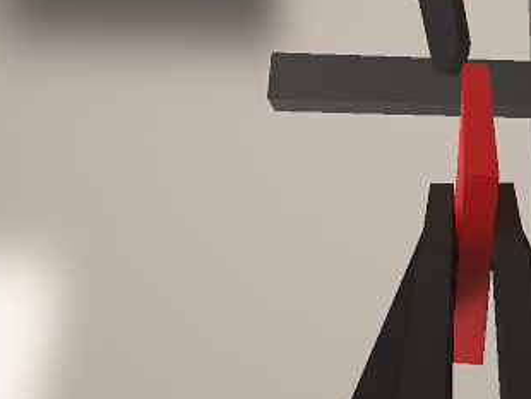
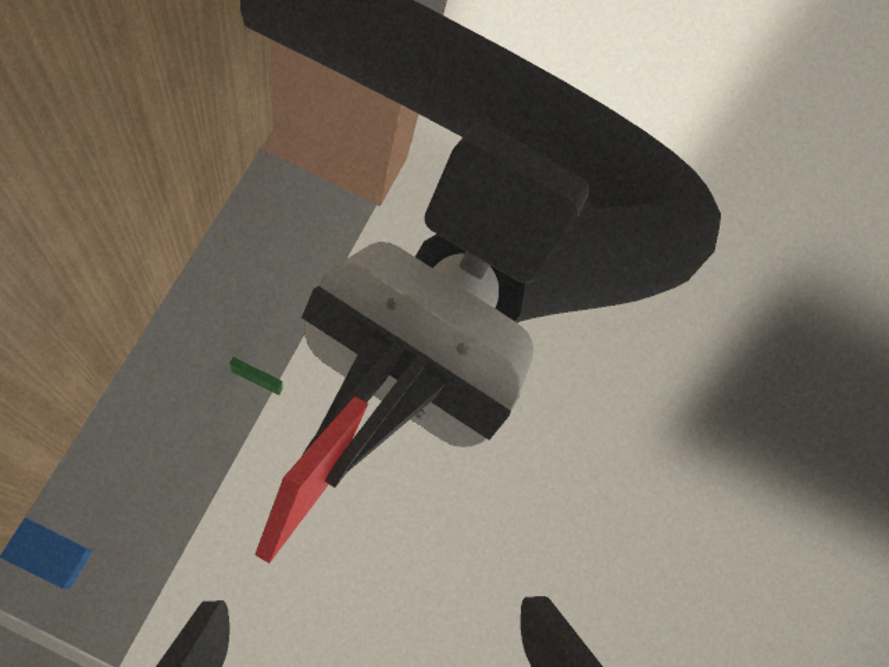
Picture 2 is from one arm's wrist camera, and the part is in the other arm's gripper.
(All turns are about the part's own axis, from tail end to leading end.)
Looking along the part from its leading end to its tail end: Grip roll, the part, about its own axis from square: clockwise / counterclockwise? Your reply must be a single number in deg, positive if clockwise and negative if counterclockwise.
-5
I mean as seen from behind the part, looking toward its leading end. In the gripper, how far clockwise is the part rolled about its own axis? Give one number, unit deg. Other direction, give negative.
5
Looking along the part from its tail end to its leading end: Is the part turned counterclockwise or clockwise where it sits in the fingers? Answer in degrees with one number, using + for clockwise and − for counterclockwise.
5
